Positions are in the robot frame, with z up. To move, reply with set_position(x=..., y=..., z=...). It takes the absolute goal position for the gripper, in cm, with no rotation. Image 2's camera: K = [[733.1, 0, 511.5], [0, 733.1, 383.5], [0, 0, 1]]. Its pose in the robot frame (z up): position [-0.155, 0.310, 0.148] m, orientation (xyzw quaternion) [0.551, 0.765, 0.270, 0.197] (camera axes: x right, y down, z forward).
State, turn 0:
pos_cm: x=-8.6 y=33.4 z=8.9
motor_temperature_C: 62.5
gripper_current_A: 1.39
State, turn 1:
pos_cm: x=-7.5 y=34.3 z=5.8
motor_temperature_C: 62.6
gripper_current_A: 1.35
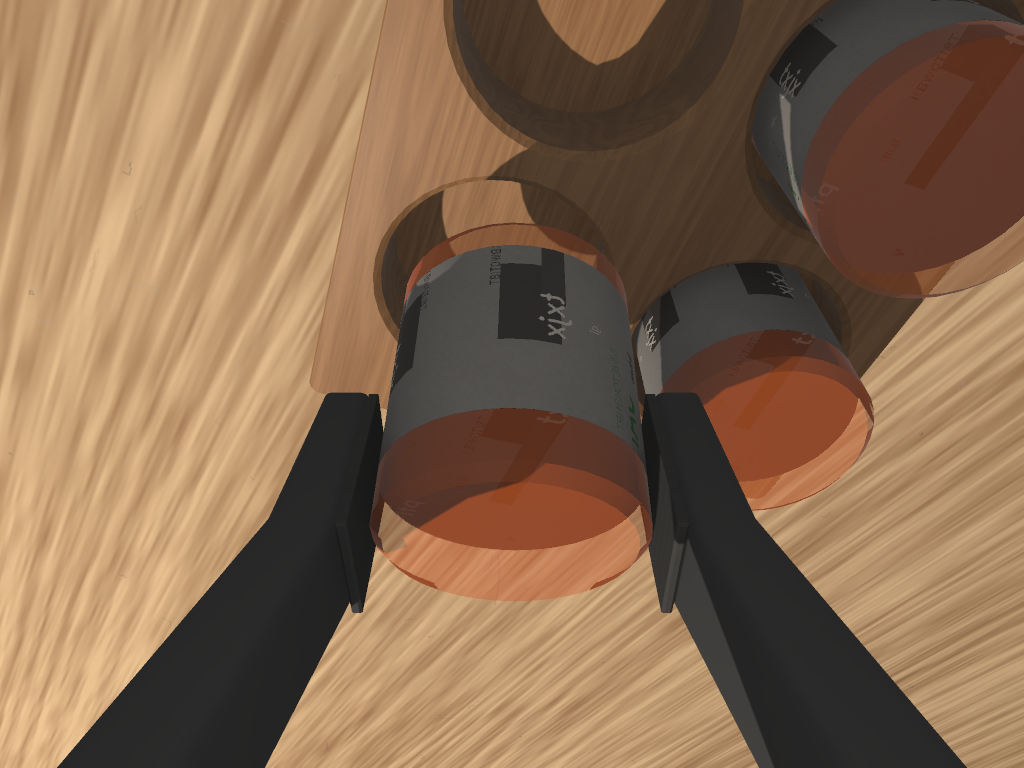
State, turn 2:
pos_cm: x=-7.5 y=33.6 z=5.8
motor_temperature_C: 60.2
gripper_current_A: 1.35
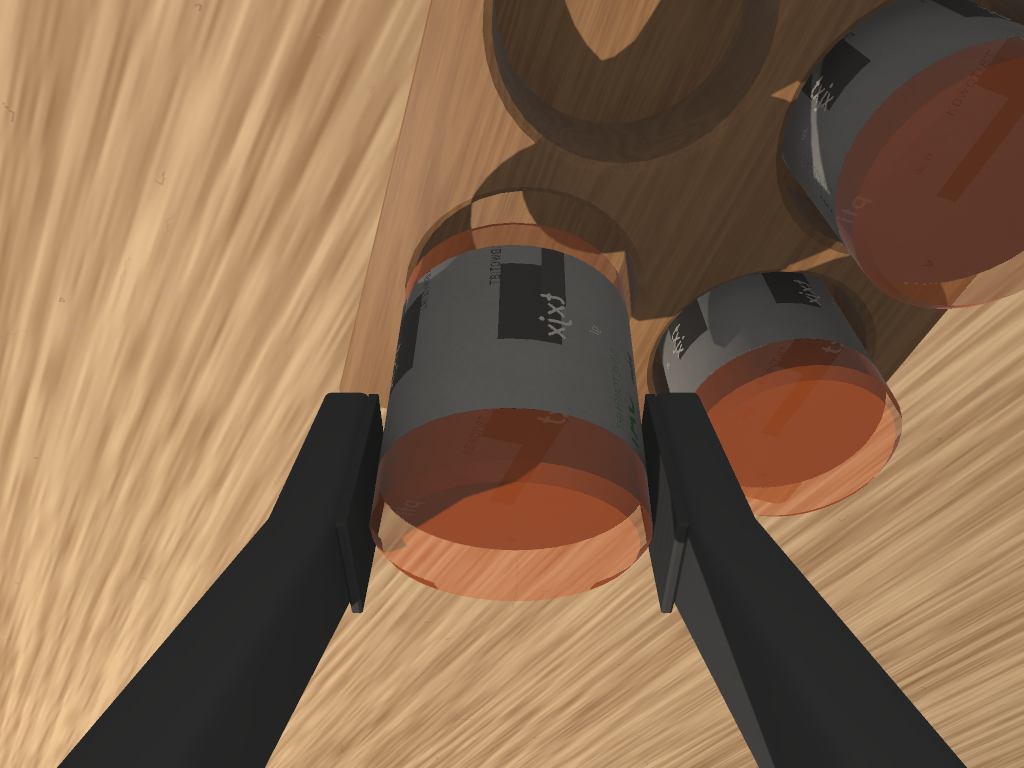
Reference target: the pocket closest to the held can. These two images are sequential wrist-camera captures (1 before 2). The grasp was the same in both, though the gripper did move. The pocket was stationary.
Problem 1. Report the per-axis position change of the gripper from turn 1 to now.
x=0.0 y=-0.7 z=0.0

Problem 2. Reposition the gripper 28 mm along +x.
set_position(x=-4.7, y=33.6, z=5.8)
